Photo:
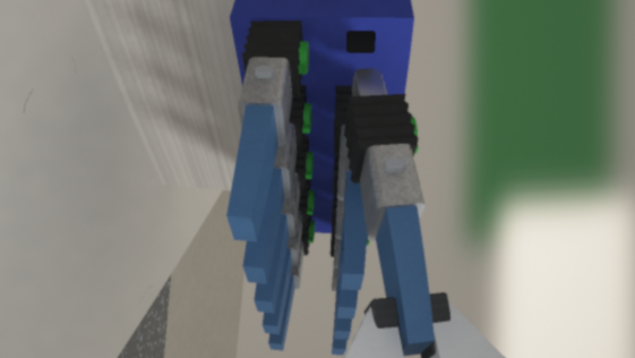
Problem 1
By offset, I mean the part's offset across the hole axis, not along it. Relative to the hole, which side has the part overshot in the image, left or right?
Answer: Right

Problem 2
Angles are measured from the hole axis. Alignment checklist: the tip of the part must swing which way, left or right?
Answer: right

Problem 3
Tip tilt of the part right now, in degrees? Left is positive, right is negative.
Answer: +8°

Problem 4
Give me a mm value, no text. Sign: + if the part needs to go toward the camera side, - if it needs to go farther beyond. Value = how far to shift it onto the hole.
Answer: 6.6

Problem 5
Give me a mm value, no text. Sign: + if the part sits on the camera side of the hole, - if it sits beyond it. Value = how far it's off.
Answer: -6.6

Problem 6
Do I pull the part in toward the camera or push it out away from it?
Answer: Pull it in toward the camera, 6.6 mm.
